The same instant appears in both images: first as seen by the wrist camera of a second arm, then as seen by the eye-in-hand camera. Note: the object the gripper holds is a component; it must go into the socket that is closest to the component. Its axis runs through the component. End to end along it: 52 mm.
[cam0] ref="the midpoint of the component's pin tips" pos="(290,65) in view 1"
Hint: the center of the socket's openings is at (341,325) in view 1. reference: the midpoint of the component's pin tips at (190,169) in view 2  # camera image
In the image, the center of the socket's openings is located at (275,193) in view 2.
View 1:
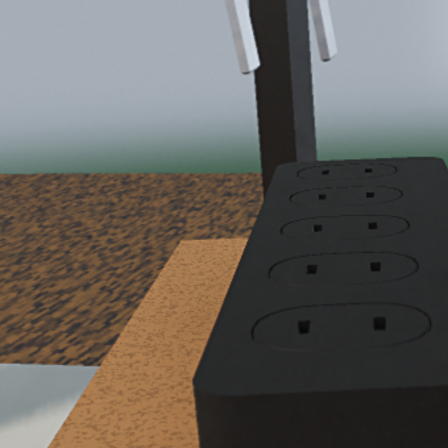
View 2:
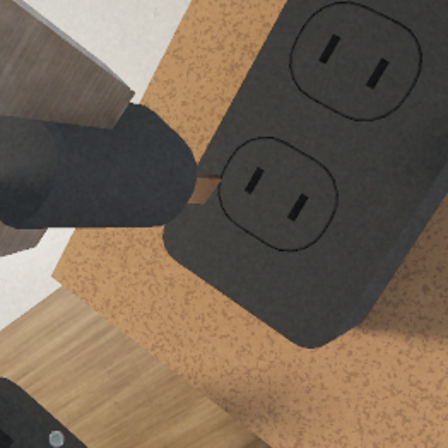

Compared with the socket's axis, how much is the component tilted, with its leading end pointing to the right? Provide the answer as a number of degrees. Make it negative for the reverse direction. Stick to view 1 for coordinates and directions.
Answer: 8
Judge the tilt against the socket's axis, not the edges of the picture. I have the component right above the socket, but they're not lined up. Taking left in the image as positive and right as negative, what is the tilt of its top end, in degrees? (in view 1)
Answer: 8°
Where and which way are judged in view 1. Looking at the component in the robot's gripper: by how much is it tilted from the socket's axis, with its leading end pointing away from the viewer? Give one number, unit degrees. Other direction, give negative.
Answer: 3
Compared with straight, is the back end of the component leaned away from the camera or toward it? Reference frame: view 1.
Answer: Toward the camera
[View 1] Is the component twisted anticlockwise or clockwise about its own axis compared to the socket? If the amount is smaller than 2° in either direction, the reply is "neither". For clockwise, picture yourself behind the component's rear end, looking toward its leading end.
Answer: clockwise
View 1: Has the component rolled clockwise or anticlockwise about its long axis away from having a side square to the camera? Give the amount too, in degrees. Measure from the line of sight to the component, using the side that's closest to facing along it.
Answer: 14° clockwise
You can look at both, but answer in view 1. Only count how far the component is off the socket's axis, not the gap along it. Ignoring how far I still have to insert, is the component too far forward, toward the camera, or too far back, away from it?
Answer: It's too far back.
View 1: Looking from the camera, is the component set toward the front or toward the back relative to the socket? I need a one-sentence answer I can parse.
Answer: It is set toward the back.
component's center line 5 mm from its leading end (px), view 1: (283,32)
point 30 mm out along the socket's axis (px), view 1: (331,144)
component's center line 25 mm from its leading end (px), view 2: (114,162)
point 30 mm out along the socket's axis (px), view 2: (230,194)
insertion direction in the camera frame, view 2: [0.50, -0.03, 0.87]
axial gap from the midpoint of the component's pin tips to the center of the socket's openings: 42.1 mm
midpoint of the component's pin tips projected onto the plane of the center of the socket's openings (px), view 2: (261,173)
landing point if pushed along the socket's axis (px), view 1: (307,322)
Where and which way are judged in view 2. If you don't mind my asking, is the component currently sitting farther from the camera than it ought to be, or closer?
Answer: farther
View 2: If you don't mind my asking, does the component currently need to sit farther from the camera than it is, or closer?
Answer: closer
